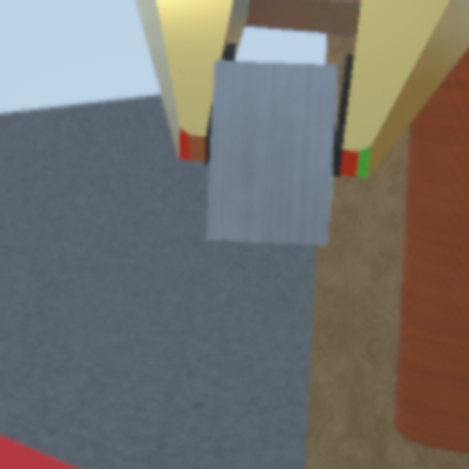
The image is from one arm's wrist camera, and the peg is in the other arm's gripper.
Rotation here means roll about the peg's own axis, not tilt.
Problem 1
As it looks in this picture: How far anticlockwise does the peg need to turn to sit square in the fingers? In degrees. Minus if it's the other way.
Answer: -3

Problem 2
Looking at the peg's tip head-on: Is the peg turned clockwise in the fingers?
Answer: No

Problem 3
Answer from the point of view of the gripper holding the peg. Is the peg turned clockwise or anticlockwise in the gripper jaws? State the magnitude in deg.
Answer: Clockwise, 3°
